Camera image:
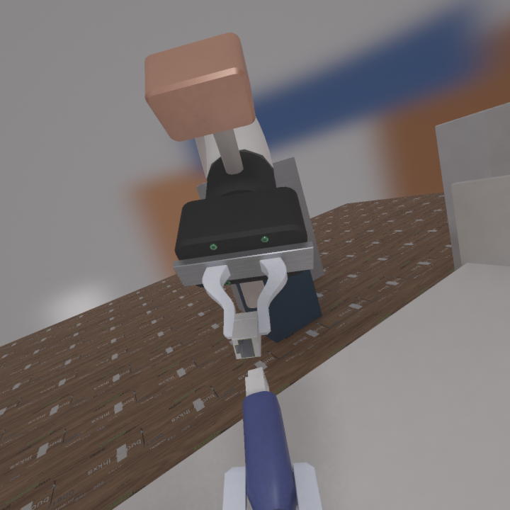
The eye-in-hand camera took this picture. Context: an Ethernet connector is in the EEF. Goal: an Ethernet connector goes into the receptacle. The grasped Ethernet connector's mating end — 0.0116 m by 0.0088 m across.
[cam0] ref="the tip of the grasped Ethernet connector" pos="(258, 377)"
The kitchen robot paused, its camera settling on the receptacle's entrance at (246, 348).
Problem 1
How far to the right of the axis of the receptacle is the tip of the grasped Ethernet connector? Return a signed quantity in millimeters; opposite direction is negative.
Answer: 6
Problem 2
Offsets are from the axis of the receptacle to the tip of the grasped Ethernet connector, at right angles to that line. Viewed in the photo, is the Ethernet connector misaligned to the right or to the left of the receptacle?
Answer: Right
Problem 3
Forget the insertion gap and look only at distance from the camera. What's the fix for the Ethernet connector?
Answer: Move it away from the camera.
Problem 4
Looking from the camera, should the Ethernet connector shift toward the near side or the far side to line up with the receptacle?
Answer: Far side
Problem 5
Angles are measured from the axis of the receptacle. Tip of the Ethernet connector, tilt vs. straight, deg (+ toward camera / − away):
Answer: -2°
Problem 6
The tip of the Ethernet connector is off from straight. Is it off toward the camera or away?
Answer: away
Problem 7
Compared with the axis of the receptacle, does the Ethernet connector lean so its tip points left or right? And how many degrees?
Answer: Left, 6 degrees
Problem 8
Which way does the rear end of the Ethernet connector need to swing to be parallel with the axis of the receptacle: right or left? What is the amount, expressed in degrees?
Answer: Left, 6 degrees
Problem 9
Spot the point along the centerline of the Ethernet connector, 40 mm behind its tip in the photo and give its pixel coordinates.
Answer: (269, 472)
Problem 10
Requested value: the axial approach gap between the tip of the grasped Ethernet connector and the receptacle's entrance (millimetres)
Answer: 26 mm
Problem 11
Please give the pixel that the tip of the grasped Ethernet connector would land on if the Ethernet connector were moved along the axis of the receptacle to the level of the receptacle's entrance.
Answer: (258, 339)
